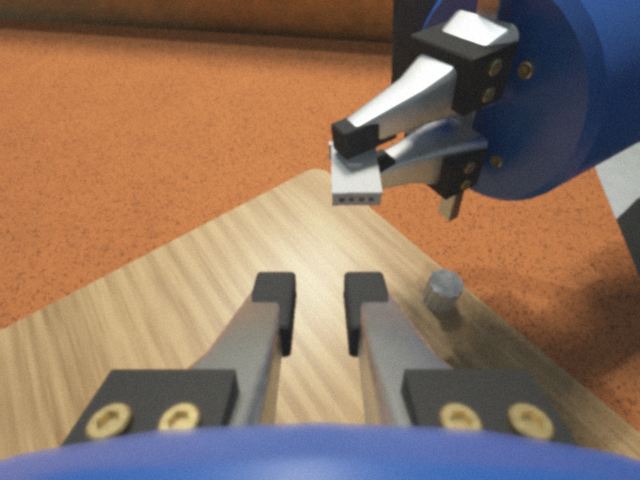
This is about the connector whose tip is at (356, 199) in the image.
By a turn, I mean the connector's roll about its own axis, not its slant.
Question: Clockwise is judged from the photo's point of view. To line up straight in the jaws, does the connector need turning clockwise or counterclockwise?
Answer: Counterclockwise
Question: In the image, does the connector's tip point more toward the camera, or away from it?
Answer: Toward
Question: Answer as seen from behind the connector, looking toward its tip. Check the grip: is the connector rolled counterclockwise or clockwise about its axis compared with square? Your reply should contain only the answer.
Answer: Counterclockwise
